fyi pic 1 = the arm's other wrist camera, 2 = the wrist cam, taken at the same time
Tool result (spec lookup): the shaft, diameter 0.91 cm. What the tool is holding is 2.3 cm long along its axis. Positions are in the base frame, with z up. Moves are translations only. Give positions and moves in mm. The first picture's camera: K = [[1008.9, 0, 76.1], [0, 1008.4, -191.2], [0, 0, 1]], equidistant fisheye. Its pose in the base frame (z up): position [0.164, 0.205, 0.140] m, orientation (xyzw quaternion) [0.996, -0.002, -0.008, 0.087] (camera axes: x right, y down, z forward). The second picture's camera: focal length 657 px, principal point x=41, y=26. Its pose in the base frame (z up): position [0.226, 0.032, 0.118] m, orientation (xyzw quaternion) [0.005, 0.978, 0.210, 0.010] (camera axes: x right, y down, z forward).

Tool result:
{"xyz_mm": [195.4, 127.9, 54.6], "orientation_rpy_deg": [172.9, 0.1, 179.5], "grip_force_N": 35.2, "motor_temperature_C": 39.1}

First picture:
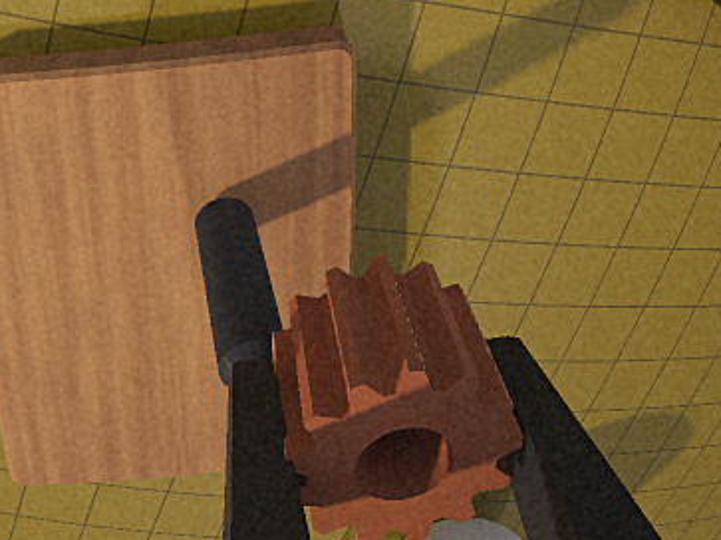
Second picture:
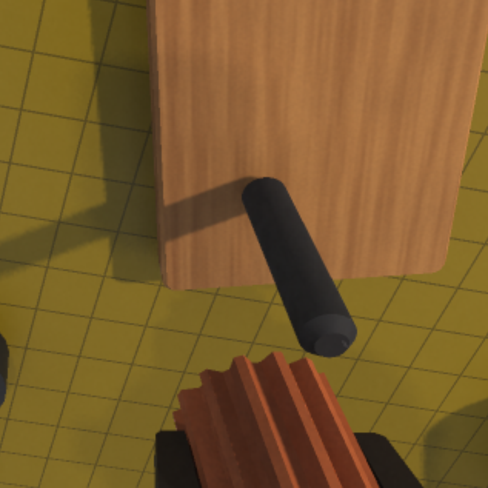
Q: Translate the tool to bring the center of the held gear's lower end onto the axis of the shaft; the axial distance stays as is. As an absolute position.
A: [182.7, 120.4, 54.6]
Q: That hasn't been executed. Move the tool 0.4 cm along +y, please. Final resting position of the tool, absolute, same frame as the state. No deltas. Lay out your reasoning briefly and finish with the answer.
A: Now at [195.4, 127.9, 54.6]
Move by [0.0, 4.0, 0.0]
x: 195.4 + 0.0 = 195.4
y: 127.9 + 4.0 = 131.9
z: 54.6 + 0.0 = 54.6
So: [195.4, 131.9, 54.6]
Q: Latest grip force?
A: 35.2 N
